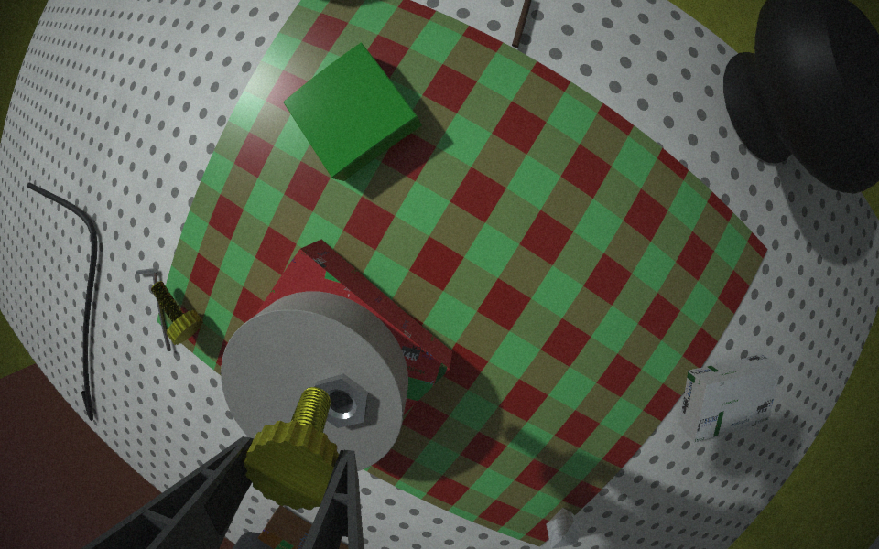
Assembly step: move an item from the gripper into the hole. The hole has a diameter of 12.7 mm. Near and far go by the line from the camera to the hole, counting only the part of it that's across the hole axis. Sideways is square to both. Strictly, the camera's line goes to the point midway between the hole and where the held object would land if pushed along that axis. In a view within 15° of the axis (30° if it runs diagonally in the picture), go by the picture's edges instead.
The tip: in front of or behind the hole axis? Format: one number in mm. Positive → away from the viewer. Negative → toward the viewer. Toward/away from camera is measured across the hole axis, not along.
-16.4

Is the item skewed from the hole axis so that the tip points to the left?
yes

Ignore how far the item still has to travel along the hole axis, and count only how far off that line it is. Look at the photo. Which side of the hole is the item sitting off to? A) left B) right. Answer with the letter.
A
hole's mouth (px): (339, 404)
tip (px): (316, 399)
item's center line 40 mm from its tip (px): (293, 468)
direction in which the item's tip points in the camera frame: [-0.11, -0.24, 0.97]
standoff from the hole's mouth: 26.3 mm
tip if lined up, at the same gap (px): (324, 438)
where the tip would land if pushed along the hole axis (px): (333, 368)
